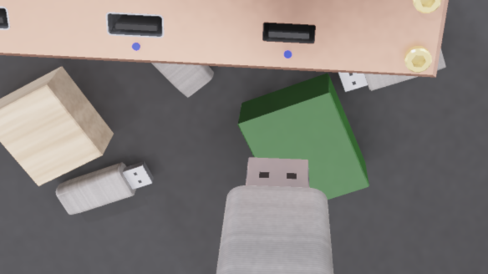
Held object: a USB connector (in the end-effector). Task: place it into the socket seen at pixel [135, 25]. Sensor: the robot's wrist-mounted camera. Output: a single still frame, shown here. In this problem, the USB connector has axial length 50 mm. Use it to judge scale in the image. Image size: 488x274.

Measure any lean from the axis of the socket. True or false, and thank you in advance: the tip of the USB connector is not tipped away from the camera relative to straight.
True

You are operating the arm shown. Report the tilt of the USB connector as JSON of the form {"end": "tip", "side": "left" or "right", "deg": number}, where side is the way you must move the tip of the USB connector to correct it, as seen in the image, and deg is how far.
{"end": "tip", "side": "right", "deg": 2}

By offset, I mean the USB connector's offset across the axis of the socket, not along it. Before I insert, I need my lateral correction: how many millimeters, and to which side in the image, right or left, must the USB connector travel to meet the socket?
38 mm, left

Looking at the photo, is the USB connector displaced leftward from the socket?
No

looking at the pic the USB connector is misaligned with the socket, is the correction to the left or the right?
to the left

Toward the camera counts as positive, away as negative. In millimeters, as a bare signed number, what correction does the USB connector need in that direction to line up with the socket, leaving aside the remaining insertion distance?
7

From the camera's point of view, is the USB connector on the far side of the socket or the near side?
The far side

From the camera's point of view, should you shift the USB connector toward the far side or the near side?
The near side
